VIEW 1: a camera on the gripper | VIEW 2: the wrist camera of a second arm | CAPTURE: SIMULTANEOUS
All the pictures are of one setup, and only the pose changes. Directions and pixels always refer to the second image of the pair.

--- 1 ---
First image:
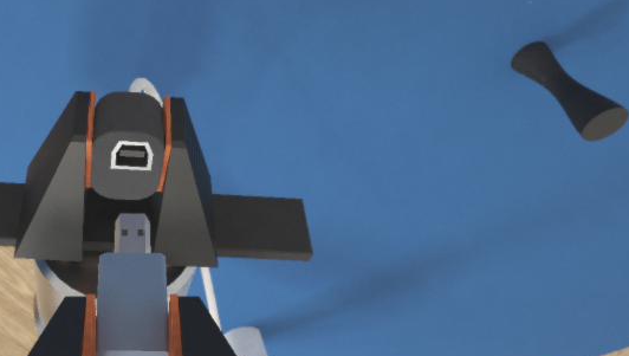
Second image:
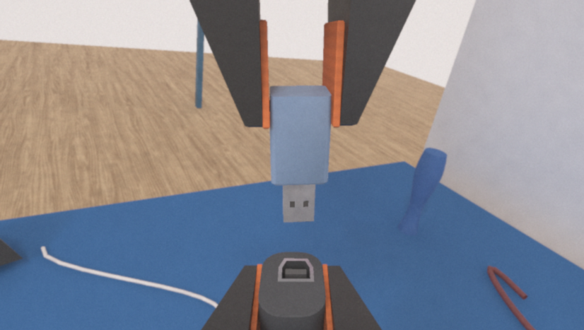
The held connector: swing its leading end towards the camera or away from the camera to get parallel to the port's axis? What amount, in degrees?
0°

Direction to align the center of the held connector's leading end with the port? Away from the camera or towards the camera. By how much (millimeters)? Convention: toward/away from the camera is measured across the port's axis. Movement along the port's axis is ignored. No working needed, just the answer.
Away, 1.5 mm

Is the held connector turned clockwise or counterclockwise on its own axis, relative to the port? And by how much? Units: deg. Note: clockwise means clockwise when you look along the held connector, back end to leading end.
Counterclockwise, 4°

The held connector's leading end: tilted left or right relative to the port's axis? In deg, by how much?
0°

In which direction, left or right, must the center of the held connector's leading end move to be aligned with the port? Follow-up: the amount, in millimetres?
Left, 0.3 mm
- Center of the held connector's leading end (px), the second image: x=297, y=214
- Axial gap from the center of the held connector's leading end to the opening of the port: 21.0 mm

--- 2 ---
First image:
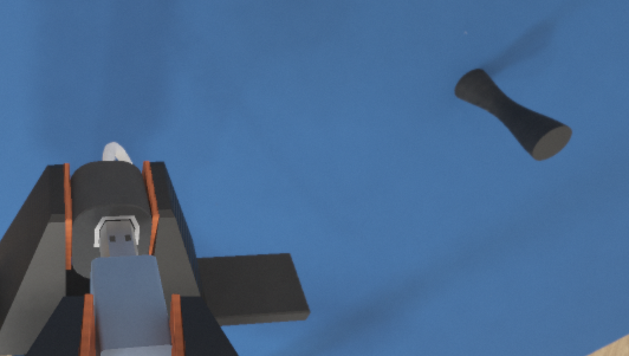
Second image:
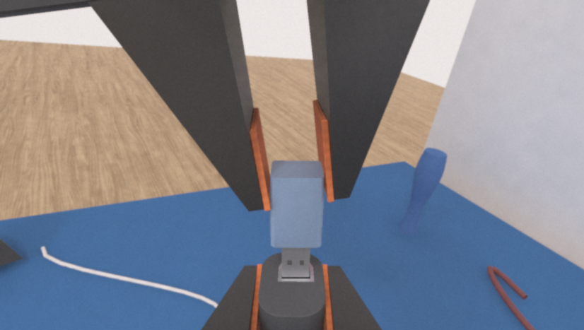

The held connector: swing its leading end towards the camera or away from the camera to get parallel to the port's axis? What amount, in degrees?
0°

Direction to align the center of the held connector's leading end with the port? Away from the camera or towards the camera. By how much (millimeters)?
Towards, 0.1 mm

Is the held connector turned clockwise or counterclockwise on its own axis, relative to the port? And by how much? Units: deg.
0°

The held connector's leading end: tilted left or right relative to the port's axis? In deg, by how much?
0°

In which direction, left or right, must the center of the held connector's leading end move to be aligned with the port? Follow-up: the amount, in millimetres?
Right, 0.1 mm
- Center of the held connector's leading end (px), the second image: x=295, y=268
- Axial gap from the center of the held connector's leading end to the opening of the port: 0.2 mm

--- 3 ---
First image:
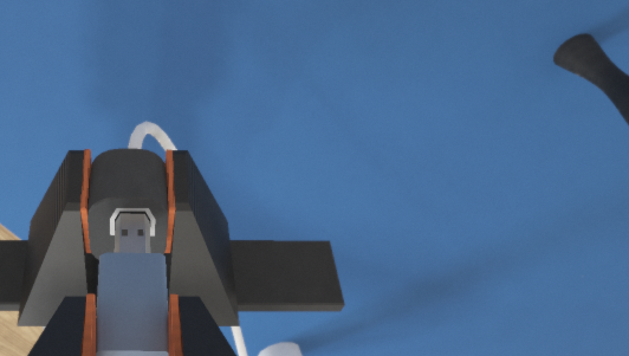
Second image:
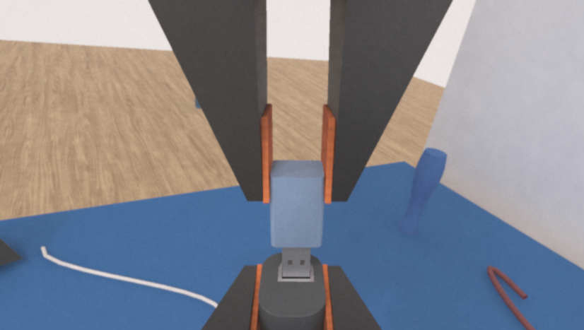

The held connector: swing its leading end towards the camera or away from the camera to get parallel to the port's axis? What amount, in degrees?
0°

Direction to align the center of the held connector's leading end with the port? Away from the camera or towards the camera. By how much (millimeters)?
0.0 mm

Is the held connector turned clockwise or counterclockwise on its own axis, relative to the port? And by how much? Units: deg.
0°

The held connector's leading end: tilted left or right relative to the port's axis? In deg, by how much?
0°

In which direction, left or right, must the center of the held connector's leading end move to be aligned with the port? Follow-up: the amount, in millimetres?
0.0 mm
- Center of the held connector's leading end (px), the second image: x=295, y=268
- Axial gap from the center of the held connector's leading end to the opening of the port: 0.3 mm

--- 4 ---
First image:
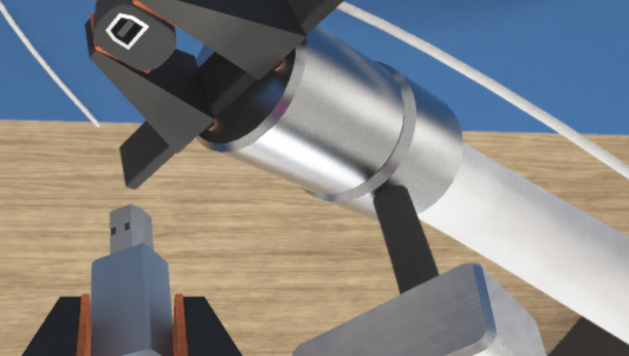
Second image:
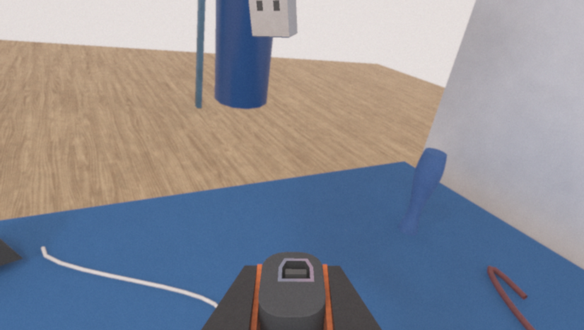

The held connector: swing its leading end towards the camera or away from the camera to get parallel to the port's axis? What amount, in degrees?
Towards, 4°

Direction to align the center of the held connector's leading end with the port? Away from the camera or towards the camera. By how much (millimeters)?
Away, 4.3 mm

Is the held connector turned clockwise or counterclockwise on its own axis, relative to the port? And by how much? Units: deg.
Clockwise, 22°

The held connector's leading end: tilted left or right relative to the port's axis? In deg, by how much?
Right, 3°

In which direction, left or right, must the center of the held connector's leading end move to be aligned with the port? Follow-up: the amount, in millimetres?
Right, 4.4 mm
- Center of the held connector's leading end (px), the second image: x=278, y=34
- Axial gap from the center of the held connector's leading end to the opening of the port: 67.4 mm
